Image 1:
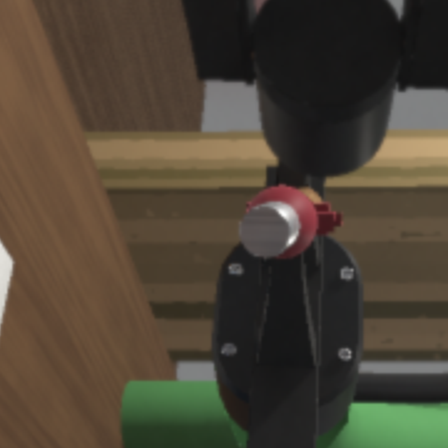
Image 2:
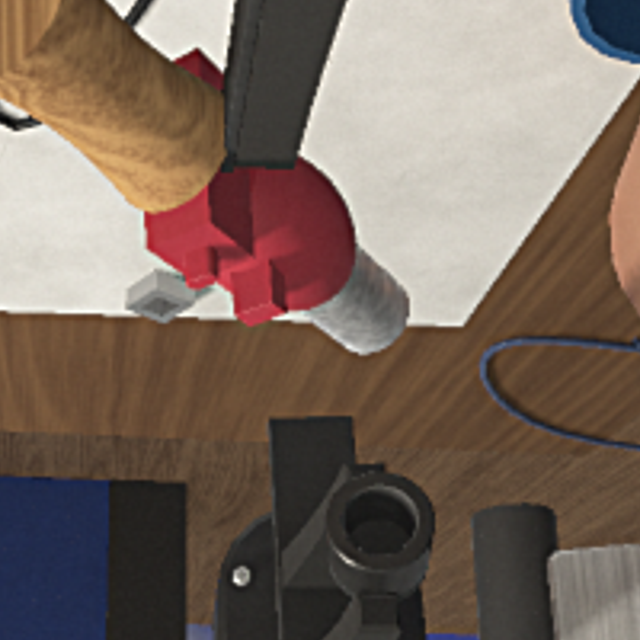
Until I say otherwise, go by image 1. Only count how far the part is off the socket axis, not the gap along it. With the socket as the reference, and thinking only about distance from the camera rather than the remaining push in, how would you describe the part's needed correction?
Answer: Closer to the camera

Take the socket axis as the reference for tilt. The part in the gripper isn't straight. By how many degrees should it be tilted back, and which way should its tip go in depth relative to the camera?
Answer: 24°, tip away from the camera

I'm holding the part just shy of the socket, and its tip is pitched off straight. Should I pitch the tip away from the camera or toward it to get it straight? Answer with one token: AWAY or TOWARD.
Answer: AWAY

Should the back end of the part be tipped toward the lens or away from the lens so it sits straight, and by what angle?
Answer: Toward the lens, 24°

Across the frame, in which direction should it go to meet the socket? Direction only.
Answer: right

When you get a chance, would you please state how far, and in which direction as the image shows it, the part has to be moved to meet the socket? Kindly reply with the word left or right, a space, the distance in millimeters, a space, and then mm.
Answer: right 12.5 mm

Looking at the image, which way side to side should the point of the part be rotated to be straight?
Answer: Right

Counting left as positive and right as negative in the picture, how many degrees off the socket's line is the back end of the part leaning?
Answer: -6°
